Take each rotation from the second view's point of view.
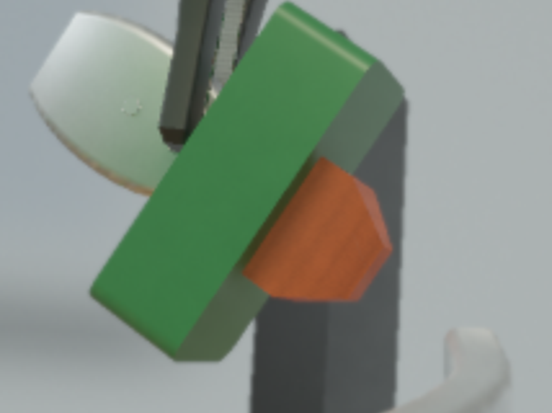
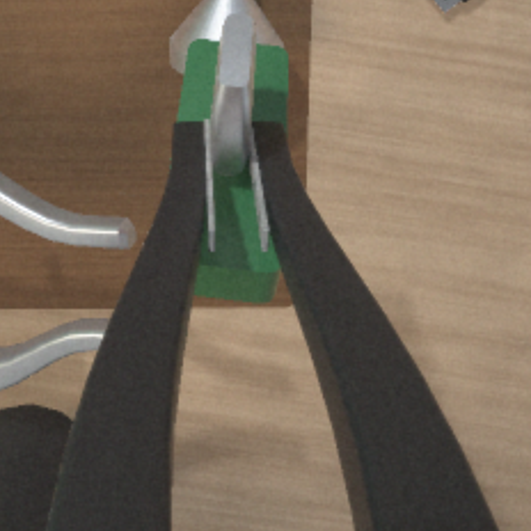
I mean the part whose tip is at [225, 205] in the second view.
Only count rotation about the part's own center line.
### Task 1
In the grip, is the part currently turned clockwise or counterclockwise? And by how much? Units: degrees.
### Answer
7.0 degrees clockwise
